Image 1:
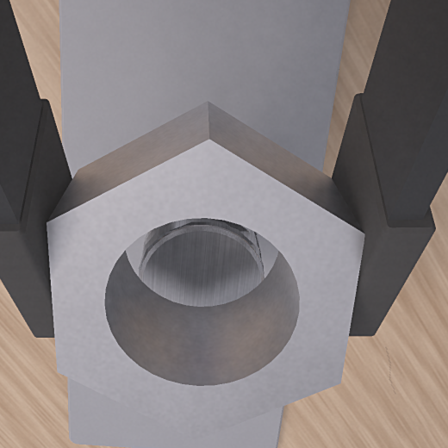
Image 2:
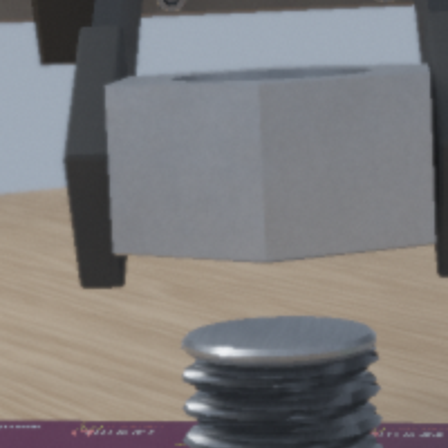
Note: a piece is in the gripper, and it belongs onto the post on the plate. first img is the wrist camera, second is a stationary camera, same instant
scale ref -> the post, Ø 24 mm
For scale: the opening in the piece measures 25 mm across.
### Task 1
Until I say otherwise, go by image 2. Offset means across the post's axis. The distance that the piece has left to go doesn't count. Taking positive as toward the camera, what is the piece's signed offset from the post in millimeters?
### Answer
-13.7 mm
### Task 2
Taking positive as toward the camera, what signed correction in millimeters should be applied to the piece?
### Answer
+13.7 mm
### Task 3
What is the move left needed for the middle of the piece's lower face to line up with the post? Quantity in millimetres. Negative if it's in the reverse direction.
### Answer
0.4
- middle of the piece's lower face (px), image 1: (201, 239)
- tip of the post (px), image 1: (201, 284)
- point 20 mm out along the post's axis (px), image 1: (201, 350)
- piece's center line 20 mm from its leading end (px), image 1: (201, 305)
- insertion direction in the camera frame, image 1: [0.03, -0.40, 0.91]
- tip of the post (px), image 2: (278, 332)
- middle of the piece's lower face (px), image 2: (278, 237)
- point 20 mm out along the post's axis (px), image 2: (272, 164)
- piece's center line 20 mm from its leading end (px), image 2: (271, 77)
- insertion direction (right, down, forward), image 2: [0.05, 0.99, 0.11]
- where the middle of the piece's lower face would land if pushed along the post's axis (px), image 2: (281, 312)
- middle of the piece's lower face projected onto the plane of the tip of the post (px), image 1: (201, 216)
